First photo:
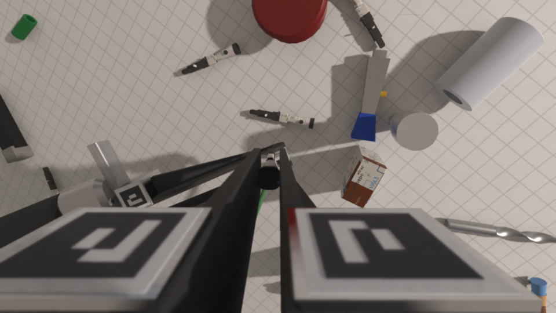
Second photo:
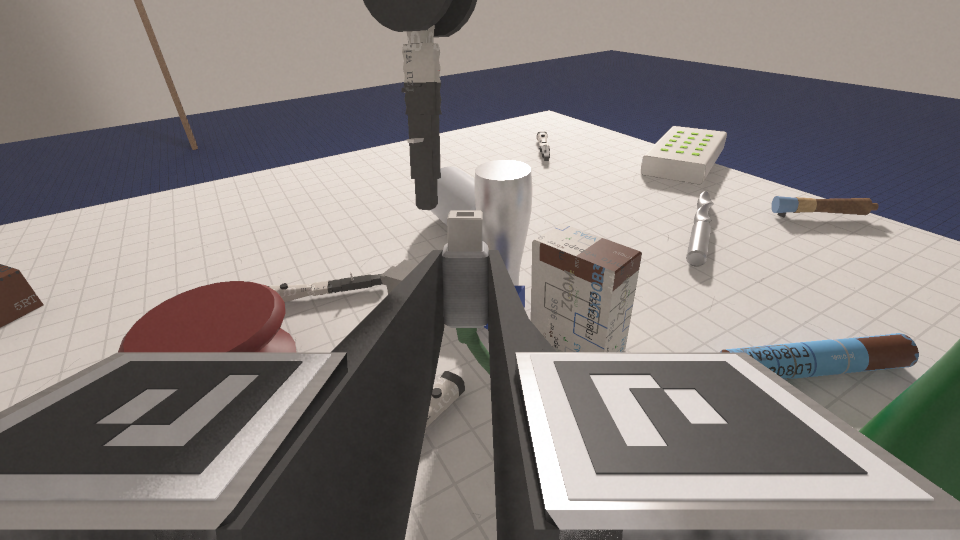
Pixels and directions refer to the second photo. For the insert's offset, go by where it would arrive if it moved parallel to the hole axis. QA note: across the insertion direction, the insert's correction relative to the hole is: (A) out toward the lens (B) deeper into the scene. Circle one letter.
B
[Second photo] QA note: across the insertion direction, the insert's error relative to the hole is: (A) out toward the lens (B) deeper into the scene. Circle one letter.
A
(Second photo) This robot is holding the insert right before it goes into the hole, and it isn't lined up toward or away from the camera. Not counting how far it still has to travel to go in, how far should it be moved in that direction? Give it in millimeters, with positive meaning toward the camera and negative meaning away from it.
-1 mm
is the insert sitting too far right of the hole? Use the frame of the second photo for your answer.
no
